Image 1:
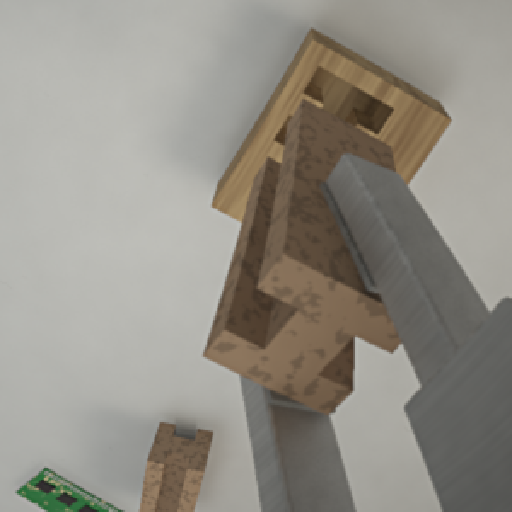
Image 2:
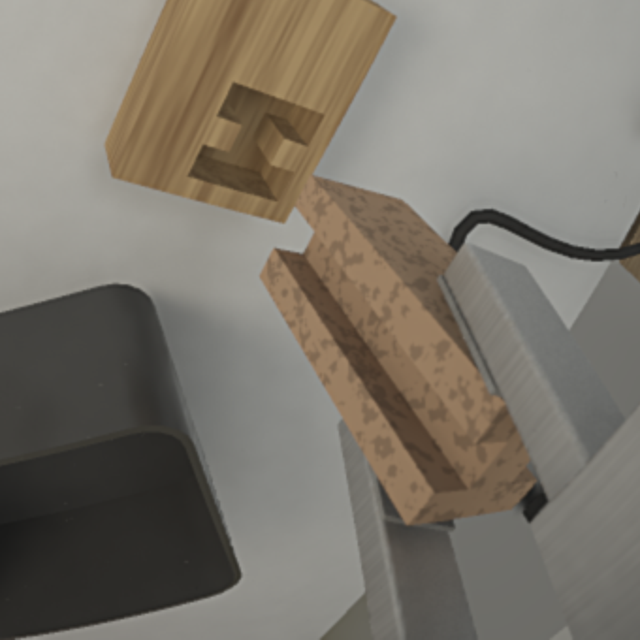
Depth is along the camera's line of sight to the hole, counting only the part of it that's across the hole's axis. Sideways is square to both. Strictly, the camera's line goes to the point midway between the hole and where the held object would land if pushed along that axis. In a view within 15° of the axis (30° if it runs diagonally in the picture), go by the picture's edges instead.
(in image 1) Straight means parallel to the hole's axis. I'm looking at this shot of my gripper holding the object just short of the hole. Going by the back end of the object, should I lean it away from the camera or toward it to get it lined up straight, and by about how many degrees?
Toward the camera, 2°
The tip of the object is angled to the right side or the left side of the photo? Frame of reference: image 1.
It is angled to the right side.
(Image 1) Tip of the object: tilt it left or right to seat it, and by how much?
Left by 3°
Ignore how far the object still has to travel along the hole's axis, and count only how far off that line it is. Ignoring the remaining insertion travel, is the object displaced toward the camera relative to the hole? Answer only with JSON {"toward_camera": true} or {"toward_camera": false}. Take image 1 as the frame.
{"toward_camera": true}
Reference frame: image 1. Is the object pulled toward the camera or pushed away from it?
pulled
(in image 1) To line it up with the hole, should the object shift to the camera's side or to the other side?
the other side
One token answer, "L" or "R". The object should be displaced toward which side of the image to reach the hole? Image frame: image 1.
R
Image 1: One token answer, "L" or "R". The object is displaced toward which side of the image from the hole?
L
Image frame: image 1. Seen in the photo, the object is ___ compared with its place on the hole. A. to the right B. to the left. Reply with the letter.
B
